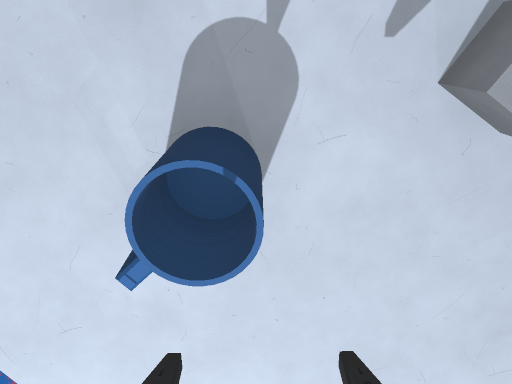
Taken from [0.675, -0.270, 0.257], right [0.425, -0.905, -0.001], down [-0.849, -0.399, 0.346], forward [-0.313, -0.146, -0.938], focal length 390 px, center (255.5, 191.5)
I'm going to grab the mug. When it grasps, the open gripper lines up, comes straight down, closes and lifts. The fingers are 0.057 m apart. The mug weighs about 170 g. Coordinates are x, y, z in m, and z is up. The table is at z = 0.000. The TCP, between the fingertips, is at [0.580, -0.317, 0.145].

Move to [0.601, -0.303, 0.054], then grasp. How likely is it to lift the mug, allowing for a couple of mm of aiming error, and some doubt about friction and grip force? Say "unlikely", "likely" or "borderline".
likely
